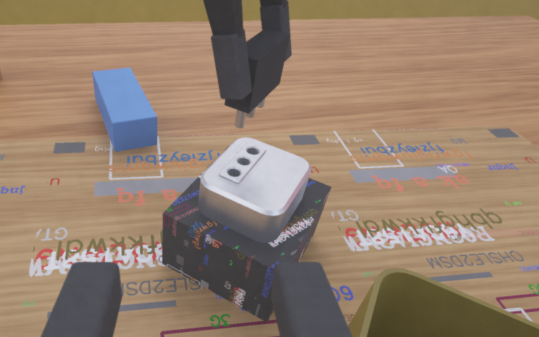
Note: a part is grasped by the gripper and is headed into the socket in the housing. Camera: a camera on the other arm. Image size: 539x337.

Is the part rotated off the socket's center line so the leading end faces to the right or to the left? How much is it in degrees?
right, 0.3 deg
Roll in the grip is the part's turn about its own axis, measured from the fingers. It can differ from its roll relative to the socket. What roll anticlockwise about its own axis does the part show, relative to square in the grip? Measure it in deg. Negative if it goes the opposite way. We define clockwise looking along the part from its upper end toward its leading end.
0.0
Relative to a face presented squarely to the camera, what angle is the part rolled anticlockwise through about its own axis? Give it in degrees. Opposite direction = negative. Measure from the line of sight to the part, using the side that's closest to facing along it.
-20.9
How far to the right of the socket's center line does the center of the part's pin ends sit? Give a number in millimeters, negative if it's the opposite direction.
-1.0
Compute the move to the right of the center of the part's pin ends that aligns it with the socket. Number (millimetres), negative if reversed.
1.0
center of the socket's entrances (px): (243, 160)
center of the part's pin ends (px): (249, 115)
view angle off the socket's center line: 52.5 deg
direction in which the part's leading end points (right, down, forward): [-0.06, 0.76, 0.65]
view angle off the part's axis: 58.8 deg
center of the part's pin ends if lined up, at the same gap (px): (251, 115)
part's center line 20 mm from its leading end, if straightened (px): (255, 80)
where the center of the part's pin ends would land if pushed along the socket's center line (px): (242, 160)
